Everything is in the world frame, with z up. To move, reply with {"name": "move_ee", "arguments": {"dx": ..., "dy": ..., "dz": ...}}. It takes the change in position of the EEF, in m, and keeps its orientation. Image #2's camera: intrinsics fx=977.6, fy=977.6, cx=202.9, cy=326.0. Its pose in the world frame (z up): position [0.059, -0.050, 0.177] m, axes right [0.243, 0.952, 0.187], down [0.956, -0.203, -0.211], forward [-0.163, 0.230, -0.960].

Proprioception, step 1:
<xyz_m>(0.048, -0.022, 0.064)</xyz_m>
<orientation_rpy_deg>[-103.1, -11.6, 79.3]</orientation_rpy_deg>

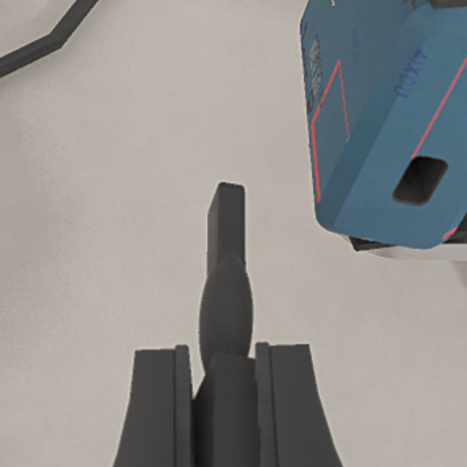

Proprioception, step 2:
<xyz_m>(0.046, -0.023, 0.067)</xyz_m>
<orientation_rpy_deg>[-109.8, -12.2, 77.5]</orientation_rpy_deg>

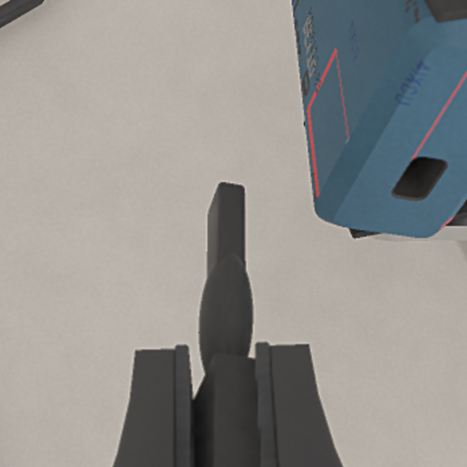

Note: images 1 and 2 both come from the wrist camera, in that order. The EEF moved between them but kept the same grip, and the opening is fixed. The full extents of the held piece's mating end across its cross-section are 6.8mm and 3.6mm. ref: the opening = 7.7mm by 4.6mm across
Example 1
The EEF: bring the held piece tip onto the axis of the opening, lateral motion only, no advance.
{"name": "move_ee", "arguments": {"dx": 0.004, "dy": 0.024, "dz": 0.007}}
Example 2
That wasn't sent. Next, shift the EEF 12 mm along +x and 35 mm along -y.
{"name": "move_ee", "arguments": {"dx": 0.012, "dy": -0.035, "dz": 0.000}}
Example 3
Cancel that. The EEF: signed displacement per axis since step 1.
(-0.002, -0.001, 0.003)
